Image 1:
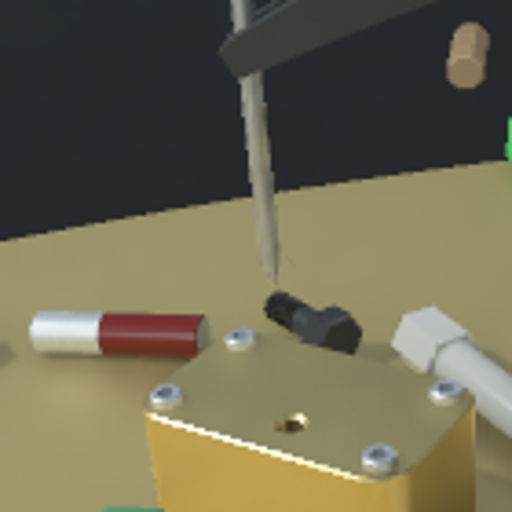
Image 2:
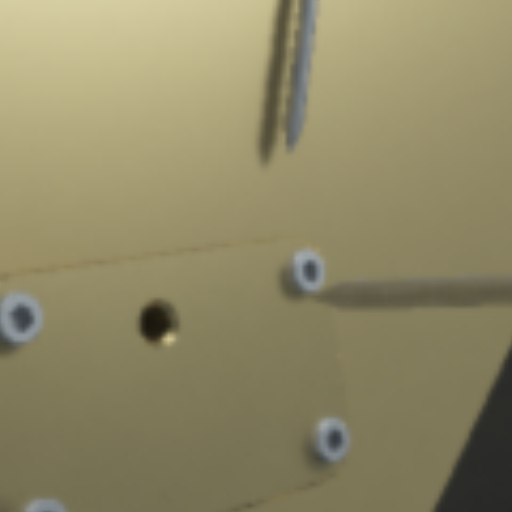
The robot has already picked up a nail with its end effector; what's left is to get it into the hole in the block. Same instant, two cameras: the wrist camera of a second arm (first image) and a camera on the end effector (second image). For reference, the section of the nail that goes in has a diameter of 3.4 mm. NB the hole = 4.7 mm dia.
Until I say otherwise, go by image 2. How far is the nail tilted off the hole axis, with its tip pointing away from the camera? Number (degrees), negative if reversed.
-5
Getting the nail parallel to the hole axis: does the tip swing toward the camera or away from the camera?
Away
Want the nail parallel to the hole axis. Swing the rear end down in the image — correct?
No
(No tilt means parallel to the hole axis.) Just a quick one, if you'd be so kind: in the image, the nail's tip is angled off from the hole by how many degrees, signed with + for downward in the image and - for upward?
-6°
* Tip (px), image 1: (273, 286)
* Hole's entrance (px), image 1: (291, 423)
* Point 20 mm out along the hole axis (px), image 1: (281, 323)
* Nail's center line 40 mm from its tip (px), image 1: (247, 48)
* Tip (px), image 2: (310, 296)
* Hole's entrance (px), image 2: (158, 323)
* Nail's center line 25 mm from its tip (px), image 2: (484, 290)
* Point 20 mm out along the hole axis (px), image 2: (266, 305)
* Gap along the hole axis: 0.0269 m
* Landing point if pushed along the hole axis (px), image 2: (163, 321)
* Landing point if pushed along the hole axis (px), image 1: (287, 423)
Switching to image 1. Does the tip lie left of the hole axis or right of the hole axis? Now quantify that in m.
Left, 0.0006 m
